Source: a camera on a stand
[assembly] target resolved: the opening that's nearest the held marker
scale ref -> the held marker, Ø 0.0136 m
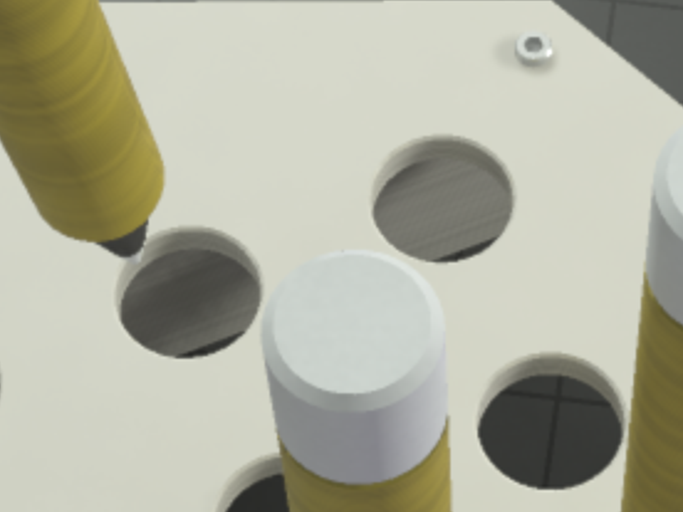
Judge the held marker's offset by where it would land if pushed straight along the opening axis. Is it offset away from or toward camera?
Toward

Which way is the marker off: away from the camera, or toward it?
toward

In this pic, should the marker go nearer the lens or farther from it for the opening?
Farther

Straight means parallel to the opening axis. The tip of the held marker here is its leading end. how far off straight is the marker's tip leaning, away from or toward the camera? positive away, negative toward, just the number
+6.9°

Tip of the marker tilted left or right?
Right

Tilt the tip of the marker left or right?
Left

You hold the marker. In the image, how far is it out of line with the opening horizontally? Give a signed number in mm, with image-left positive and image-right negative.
+4.9 mm

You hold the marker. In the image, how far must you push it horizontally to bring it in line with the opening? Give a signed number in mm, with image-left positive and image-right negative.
-4.9 mm
